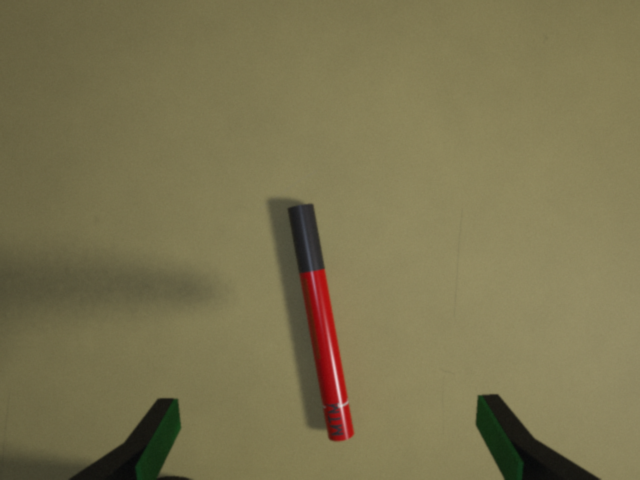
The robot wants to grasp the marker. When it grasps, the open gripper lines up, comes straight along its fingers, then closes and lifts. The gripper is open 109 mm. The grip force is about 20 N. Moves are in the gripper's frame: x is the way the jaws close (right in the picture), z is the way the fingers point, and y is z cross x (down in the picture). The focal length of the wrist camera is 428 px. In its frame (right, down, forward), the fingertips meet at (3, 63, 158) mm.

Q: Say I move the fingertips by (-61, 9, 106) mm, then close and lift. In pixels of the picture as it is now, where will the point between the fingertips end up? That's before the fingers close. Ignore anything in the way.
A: (227, 317)

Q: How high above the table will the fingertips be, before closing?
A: 4 mm

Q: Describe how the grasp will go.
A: A finger hits the marker on the way in.

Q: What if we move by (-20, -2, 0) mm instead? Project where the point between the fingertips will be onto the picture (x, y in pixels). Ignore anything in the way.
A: (272, 407)

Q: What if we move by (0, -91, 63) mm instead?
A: (323, 153)
